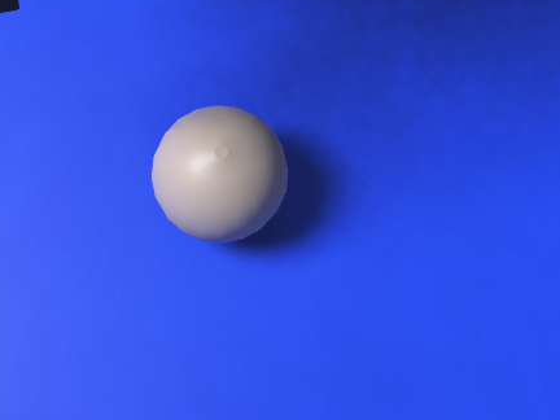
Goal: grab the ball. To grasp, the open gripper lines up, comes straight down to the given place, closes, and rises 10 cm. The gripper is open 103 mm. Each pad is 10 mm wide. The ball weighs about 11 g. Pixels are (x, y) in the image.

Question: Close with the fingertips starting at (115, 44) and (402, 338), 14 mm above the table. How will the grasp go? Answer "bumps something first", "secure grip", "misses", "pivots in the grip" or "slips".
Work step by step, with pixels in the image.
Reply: Way in: clear.
The fingers overlap it by 19 mm from their tips.
Width at the pads: 33 mm
Once gripped, the pads press on it head-on.
Weight: about 11 g
Center of mass: (219, 174), 5 mm horizontally from the middle of where it's gripped
The pads can hold that.
Answer: secure grip
